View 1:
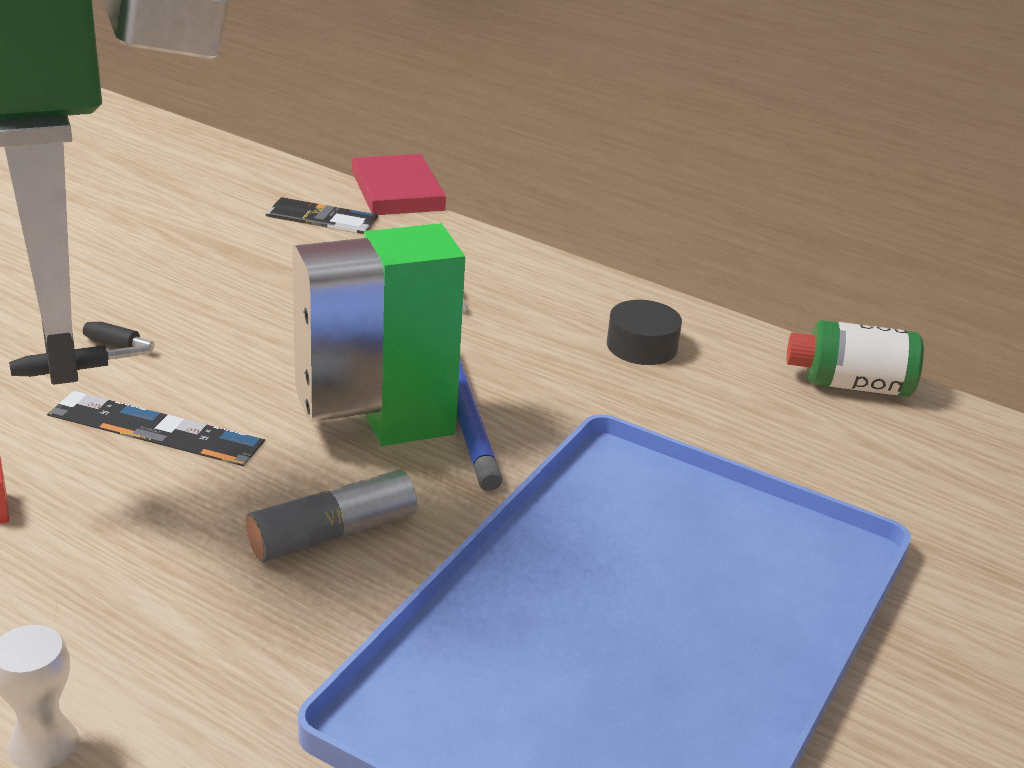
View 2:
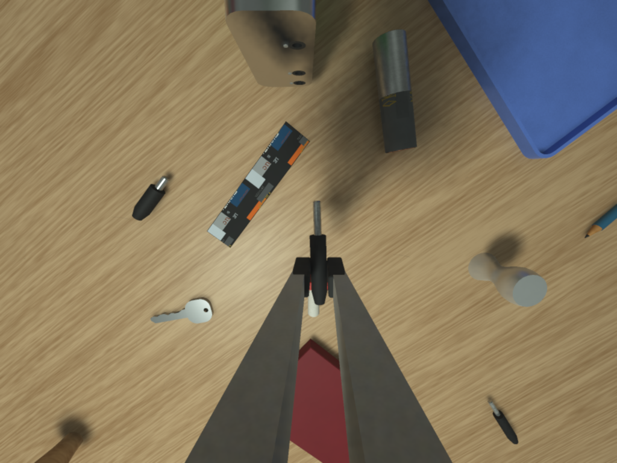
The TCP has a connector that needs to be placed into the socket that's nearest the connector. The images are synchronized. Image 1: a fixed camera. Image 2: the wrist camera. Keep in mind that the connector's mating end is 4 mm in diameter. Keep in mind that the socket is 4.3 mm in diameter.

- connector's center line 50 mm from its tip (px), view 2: (319, 293)
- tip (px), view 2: (316, 200)
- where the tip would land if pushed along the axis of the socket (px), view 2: (316, 46)
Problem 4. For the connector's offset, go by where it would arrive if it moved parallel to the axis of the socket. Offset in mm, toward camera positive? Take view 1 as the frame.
6.6 mm
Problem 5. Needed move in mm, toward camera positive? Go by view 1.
-6.6 mm
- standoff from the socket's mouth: 67.7 mm
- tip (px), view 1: (151, 349)
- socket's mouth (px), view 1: (306, 316)
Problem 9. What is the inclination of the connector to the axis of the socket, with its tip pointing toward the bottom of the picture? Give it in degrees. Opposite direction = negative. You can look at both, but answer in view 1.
-1
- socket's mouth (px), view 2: (297, 45)
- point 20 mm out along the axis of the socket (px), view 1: (260, 321)
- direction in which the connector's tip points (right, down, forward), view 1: [0.92, -0.15, 0.36]
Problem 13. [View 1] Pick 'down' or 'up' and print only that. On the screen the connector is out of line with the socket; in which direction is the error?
down
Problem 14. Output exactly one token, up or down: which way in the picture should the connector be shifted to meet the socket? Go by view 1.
up
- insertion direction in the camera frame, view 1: [0.93, -0.14, 0.33]
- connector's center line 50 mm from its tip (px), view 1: (24, 366)
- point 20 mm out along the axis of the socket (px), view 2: (297, 95)
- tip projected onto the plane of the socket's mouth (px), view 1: (311, 328)
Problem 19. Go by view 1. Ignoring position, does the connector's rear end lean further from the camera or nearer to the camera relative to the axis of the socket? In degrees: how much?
nearer, 1 degree
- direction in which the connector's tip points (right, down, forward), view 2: [-0.04, -0.98, -0.22]
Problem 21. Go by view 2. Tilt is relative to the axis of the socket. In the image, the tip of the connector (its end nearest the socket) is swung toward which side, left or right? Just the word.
left
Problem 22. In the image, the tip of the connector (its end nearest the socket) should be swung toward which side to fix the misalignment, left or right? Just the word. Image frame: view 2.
right
